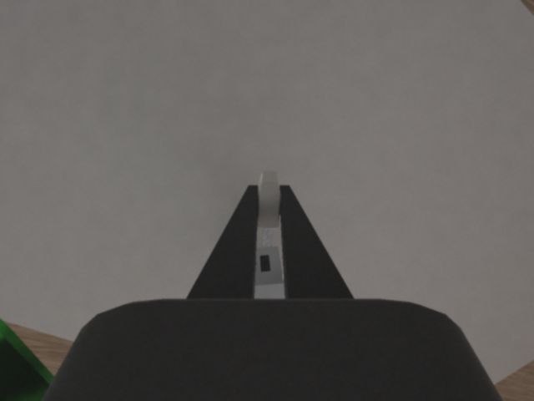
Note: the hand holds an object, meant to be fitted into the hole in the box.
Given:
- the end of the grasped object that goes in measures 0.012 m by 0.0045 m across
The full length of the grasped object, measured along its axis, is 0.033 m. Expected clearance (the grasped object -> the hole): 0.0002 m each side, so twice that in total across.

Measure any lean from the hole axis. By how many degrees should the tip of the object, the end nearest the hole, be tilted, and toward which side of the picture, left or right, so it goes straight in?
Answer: 5° to the right
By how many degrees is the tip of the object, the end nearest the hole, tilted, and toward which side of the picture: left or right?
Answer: 5° to the left
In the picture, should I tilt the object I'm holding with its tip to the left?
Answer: No
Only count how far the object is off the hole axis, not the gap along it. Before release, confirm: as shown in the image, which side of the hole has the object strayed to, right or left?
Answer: Right
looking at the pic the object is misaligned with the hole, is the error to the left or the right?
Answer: to the right
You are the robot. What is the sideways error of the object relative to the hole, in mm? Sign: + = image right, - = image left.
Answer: +2 mm
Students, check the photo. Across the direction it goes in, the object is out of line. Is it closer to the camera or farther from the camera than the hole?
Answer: Farther
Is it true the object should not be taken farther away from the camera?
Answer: Yes
